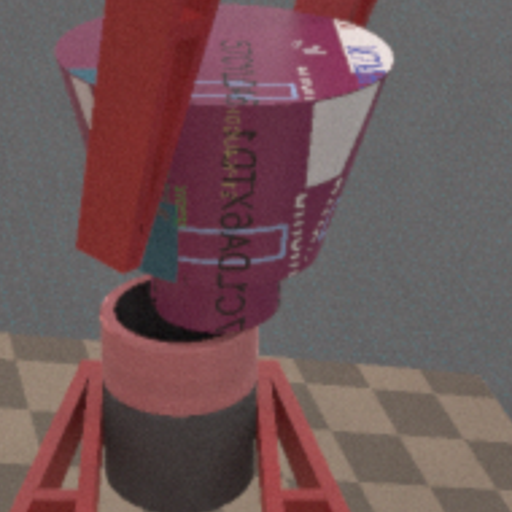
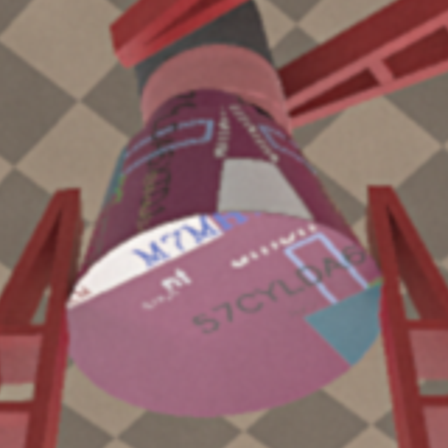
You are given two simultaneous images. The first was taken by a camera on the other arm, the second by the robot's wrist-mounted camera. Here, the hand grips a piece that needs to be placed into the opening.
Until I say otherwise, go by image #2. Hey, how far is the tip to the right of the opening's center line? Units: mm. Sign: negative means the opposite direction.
-2.1
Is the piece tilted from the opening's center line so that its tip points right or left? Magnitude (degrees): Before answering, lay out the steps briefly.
Tip at (202, 129)
30 mm back along its center line: (224, 300)
If it were straight, that would be at (237, 296)
The difference has a component of 13.3 px left
At about 8.13 px/mm, that's 13.3 / 8.13 = 1.6 mm
Its tail end leans asin(1.6 / 30) = 3° that way, so its tip points right
Answer: 3 degrees right
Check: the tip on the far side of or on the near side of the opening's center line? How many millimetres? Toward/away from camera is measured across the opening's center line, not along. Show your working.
Image #2: tip at (202, 129), opening at (221, 144)
Image #1: tip at (215, 303), opening at (179, 308)
Let g be the gap along the axis, d the offset away from image #2's camera, and s the offset to the right in image #2
s ≈ -2.1 mm
In image #2 it looks -2.5 mm out along the axis: 0.71 g + 0.71 d + 0.01 s = -2.5
In image #1 it looks 4.6 mm across the axis (right is positive): -0.92 d - 0.39 s = 4.6
Solving: g = 0.6 mm, d = -4.1 mm
Answer: 4.1 mm to the near side
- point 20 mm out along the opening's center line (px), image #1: (179, 165)
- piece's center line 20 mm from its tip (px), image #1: (220, 156)
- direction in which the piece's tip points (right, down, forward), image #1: [-0.02, 0.89, 0.45]
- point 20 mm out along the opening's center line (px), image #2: (244, 250)
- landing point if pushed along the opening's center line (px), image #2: (202, 127)
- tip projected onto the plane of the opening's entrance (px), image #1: (215, 307)
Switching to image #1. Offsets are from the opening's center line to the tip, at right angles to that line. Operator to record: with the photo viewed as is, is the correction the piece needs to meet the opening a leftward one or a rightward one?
Leftward
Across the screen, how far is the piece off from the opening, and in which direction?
4.6 mm to the right
